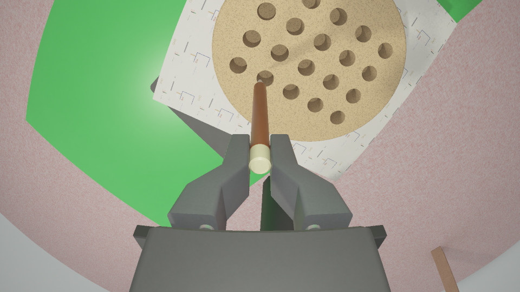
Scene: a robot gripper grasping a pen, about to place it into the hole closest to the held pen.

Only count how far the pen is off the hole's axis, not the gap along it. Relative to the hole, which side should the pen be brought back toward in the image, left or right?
Right
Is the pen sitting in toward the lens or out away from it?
in
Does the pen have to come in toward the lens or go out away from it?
out
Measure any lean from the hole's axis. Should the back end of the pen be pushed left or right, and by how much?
Left, 3°
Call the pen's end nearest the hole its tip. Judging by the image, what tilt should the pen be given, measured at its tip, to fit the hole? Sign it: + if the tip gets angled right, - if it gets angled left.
3°
